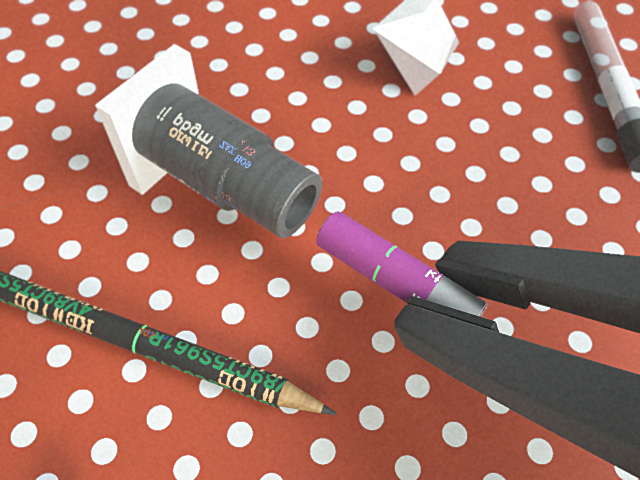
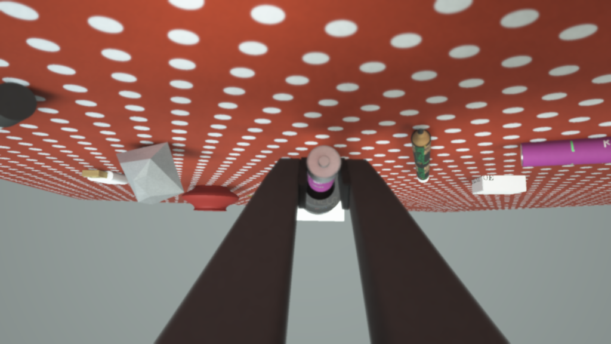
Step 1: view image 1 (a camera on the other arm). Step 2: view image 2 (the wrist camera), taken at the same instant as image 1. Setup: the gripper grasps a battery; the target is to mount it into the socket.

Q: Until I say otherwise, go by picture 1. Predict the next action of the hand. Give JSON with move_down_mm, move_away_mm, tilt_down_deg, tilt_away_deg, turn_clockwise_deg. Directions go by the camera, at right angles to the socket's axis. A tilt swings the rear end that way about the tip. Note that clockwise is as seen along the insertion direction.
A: {"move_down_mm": -0.9, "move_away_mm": -1.1, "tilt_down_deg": 0, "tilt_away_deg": 0, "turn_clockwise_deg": 0}
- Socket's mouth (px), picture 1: (300, 207)
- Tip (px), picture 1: (327, 227)
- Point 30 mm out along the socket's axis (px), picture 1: (397, 267)
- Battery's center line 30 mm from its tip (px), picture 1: (426, 290)
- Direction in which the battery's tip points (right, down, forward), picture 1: [-0.80, -0.51, 0.31]
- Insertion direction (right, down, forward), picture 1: [-0.80, -0.51, 0.31]
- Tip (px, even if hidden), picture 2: (320, 179)
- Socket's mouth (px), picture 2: (319, 184)
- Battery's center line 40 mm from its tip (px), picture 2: (323, 163)
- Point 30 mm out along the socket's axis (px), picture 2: (321, 175)
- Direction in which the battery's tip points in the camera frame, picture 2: [0.02, 0.14, 0.99]
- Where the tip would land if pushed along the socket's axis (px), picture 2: (320, 181)
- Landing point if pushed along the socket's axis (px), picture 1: (300, 210)
